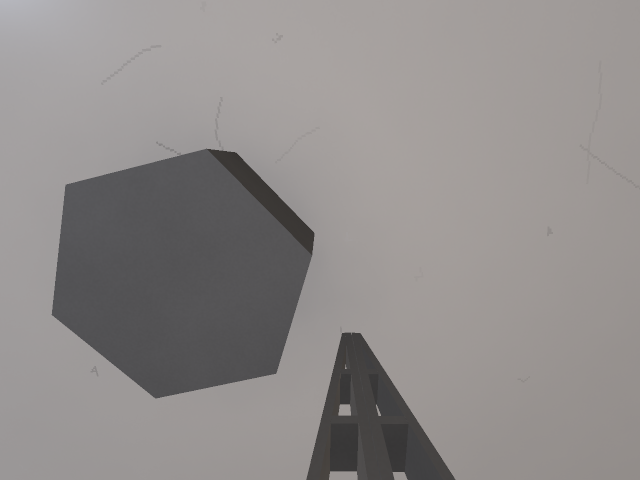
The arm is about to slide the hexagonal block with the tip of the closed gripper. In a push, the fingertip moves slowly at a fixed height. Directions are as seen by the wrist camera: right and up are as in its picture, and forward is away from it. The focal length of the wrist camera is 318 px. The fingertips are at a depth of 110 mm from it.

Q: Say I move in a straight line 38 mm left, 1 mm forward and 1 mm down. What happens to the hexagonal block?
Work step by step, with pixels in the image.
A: The push goes from [351, 340] to [242, 343].
In the image, it goes mostly left.
The center of mass is at [197, 269].
The push's line passes below the center of mass.
Pushing left, below the center of mass, turns it clockwise.
Answer: It slides, and turns clockwise by about 20° (seen from above).

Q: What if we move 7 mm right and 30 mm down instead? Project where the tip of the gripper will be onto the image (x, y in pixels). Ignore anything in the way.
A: [372, 428]
